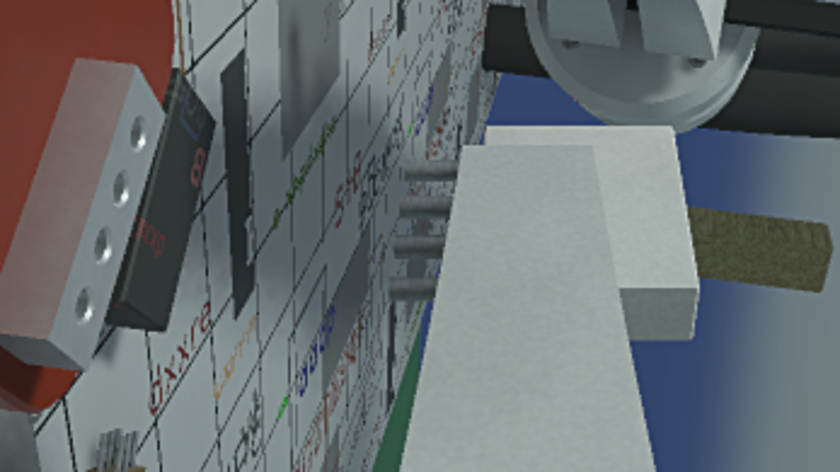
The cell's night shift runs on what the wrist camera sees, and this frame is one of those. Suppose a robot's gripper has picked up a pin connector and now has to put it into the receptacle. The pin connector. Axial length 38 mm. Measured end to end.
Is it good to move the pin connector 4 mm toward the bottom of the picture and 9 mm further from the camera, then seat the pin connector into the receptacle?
Not yet. That move goes the wrong way. Swing the pin connector's back end 7° toward the bottom of the picture and 3° nearer to the camera, pivoting on its leading end. Roll it 25° anticlockwise, as seen from its back end. Move the pin connector 4 mm toward the bottom of the picture and 9 mm nearer to the camera. Then slide it straight in.
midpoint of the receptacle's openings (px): (112, 217)
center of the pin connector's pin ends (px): (397, 226)
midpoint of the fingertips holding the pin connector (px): (527, 204)
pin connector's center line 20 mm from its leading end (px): (548, 226)
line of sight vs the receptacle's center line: 67°
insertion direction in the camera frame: [-0.99, -0.13, 0.05]
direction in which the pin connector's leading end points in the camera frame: [-1.00, 0.00, 0.00]
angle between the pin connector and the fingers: 90°
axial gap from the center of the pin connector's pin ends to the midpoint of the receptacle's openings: 35 mm
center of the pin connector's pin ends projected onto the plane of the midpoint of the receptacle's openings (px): (143, 193)
